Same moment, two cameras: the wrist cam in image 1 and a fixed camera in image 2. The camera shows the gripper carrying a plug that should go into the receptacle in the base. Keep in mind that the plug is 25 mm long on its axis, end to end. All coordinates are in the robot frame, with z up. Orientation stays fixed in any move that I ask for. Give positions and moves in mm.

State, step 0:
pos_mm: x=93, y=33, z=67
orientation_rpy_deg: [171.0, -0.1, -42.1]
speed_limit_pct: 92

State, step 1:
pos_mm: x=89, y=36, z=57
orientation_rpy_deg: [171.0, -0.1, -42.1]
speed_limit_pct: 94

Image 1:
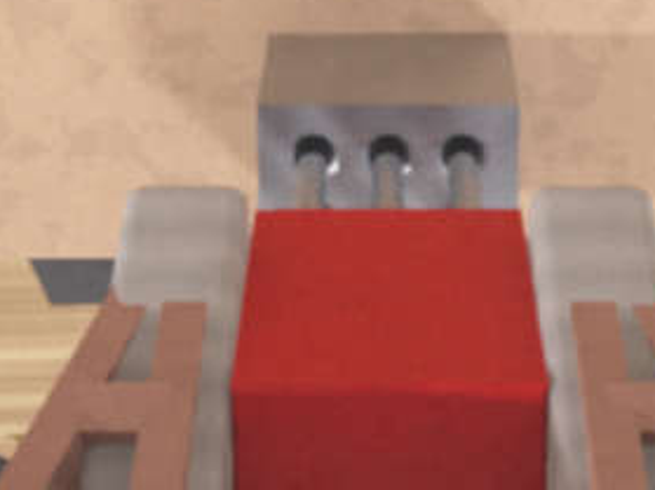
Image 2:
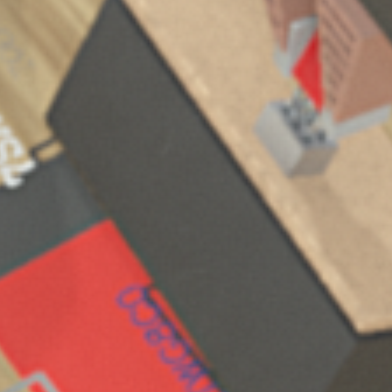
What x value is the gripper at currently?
89 mm
